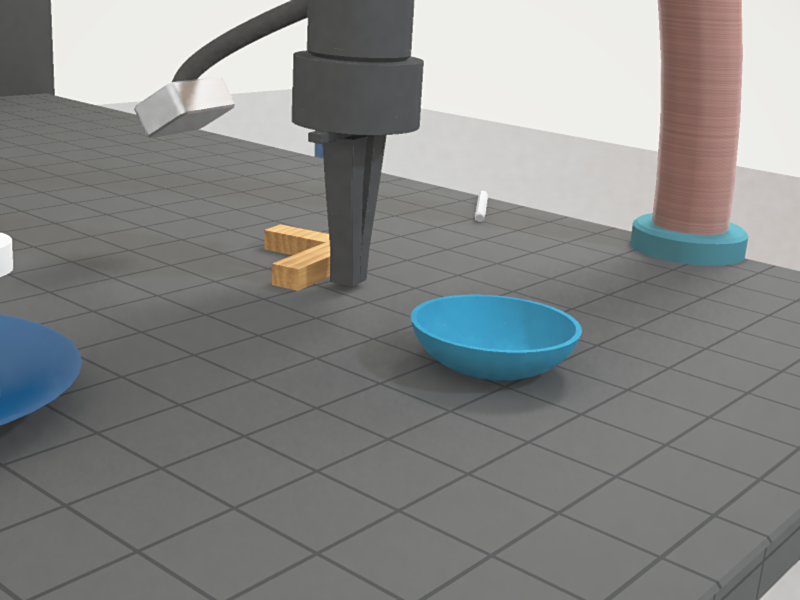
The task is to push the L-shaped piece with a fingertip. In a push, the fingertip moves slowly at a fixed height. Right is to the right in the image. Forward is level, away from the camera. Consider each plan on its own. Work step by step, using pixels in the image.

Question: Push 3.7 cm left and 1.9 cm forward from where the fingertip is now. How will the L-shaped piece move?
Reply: Center of mass: (313, 254)
Path: (348, 280) to (296, 269)
Looking along the push, its line passes 2.8 cm left of the center of mass.
Pushing on the left turns it clockwise.
Answer: It slides, and turns clockwise by about 25° (seen from above).

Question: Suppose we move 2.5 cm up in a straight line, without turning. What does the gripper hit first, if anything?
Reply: Path of the gripper's tip: (348, 280) to (350, 244)
Height above the table: 0.4 cm to 2.9 cm
Nothing is in the way.
Answer: Nothing

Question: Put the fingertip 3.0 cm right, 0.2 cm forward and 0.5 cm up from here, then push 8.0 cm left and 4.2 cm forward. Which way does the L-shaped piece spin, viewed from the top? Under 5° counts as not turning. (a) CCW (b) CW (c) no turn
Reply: Center of mass: (313, 254)
Path: (393, 274) to (280, 251)
Looking along the push, its line passes 1.3 cm left of the center of mass.
Pushing on the left turns it clockwise.
Answer: b
